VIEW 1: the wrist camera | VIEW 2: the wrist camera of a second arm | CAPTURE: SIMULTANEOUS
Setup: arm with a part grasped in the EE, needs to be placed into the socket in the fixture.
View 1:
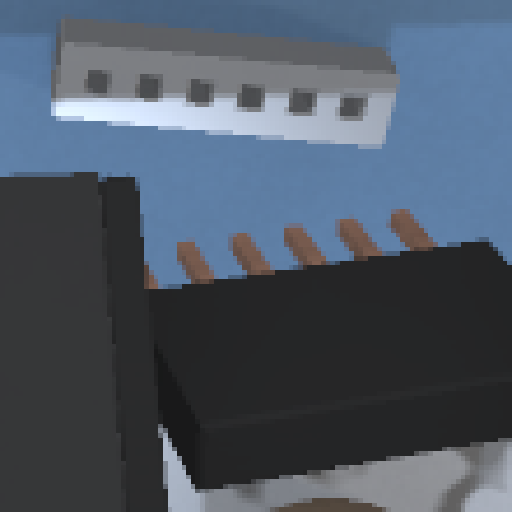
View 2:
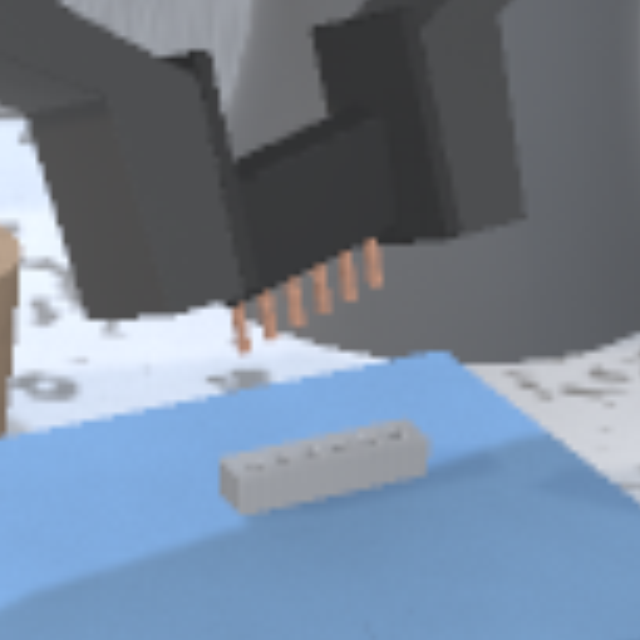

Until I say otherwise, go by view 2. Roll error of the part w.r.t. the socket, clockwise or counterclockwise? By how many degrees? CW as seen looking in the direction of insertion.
Counterclockwise, 8°

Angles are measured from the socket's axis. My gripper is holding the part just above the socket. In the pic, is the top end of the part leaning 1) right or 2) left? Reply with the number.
2

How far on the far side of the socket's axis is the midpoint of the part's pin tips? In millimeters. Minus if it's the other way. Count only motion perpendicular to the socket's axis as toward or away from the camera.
2

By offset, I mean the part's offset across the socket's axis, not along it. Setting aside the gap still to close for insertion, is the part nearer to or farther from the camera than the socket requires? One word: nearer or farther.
farther

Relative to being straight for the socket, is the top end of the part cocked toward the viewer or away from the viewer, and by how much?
Toward the viewer, 7°

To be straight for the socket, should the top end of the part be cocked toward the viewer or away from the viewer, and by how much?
Away from the viewer, 7°

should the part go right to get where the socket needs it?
yes

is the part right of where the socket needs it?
no

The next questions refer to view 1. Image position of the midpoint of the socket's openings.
(225, 95)

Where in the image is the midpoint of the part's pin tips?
(265, 237)

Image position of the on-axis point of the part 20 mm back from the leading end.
(394, 422)

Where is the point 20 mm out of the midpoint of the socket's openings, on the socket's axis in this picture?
(266, 243)

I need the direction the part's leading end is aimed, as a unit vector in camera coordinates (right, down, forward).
[-0.23, -0.57, 0.79]

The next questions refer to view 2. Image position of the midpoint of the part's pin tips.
(311, 317)

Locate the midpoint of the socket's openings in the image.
(325, 448)

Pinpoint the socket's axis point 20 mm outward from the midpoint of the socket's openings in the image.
(336, 278)

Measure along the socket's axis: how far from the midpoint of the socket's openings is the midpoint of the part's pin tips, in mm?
14 mm

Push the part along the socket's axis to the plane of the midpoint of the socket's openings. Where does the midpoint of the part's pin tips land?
(303, 439)

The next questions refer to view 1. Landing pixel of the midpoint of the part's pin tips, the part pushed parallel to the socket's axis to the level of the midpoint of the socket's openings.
(236, 132)

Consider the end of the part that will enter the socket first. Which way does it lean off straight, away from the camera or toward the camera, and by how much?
Toward the camera, 4°
